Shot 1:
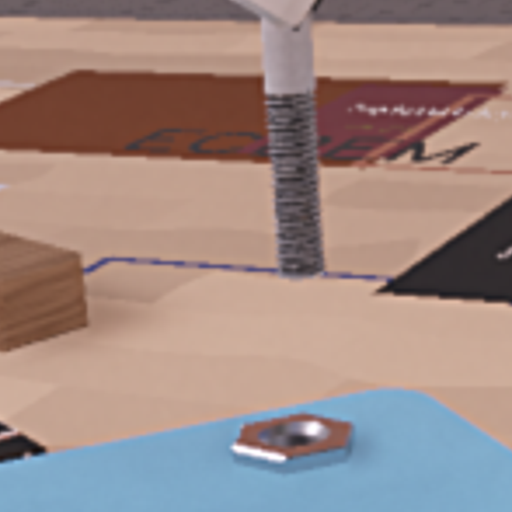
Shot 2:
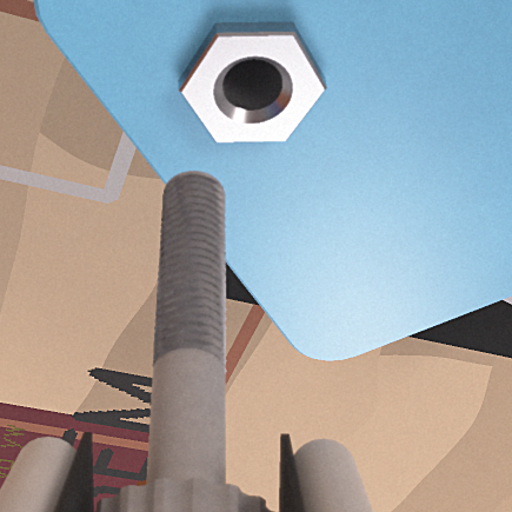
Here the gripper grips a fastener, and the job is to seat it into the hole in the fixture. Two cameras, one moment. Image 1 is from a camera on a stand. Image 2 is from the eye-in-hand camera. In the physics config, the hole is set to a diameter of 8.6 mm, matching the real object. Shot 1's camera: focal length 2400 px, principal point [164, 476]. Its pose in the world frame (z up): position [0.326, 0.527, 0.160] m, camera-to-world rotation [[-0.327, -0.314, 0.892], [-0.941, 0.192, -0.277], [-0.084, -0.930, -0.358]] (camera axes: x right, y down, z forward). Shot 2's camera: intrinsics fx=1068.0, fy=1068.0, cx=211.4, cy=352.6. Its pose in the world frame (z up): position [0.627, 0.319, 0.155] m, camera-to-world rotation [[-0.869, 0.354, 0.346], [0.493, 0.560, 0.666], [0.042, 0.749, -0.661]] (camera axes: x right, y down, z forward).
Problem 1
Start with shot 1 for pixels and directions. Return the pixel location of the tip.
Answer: [301, 274]
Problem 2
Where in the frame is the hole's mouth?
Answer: [293, 434]
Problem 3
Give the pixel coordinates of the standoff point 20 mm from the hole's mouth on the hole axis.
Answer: [285, 313]
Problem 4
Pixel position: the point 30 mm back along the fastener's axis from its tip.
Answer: [289, 85]
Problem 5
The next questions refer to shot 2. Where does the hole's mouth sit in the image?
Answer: [253, 91]
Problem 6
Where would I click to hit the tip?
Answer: [194, 193]
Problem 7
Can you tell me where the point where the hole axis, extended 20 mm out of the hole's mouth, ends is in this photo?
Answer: [263, 182]
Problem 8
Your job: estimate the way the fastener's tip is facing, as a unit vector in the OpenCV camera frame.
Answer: [0.01, -0.75, 0.66]
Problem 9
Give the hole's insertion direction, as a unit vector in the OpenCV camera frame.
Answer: [-0.04, -0.75, 0.66]
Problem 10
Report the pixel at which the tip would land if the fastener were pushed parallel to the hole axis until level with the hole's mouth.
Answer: [188, 83]
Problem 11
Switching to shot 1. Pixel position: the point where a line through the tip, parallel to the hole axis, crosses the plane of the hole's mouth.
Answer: [310, 414]
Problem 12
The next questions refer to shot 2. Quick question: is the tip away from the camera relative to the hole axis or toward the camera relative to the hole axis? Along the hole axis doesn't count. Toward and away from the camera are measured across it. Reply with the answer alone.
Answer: toward
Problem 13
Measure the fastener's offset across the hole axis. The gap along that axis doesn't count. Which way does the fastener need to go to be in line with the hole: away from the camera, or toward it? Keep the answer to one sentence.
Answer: It needs to go away from the camera.
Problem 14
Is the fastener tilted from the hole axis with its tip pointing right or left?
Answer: right
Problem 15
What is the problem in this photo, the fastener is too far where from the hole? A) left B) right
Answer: A
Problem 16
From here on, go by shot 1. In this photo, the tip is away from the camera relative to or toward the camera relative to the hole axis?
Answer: away
